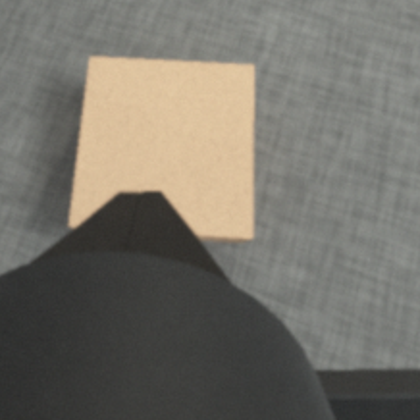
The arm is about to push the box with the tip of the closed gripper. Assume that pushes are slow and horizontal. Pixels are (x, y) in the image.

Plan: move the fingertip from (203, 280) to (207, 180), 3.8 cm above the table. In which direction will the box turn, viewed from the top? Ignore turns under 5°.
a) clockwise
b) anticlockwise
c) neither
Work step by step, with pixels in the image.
In the image, it goes mostly up.
The center of mass is at (166, 151). Projected to the push's height, it's at (166, 144).
The push's line passes right of the center of mass.
Pushing up, right of the center of mass, turns it counterclockwise.
Answer: b
